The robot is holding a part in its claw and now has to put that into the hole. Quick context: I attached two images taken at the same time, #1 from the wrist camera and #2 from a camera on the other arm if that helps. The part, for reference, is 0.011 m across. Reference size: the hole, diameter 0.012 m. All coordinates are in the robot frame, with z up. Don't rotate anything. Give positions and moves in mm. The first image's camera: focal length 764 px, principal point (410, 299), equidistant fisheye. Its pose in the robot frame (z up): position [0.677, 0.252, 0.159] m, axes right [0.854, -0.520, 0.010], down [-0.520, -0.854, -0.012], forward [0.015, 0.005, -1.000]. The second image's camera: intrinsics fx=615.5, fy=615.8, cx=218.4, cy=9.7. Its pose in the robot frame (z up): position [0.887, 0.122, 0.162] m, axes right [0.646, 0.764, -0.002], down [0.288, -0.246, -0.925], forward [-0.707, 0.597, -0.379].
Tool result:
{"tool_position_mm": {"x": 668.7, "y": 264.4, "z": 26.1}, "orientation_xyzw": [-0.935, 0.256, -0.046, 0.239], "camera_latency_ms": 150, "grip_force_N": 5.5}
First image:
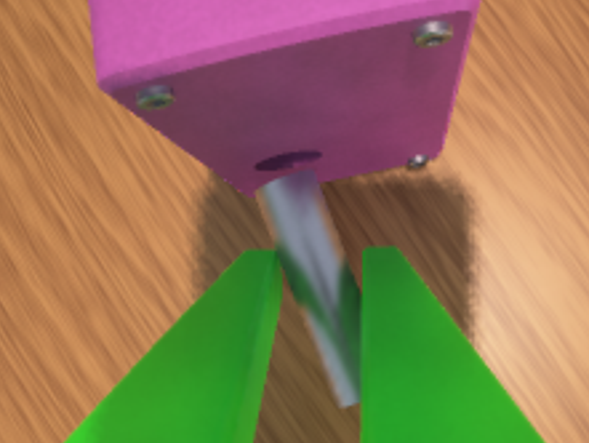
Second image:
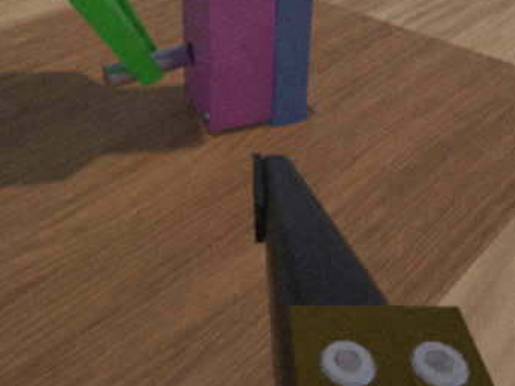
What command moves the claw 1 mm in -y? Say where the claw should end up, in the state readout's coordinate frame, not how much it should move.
{"x": 668.7, "y": 263.4, "z": 26.1}

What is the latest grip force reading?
5.5 N
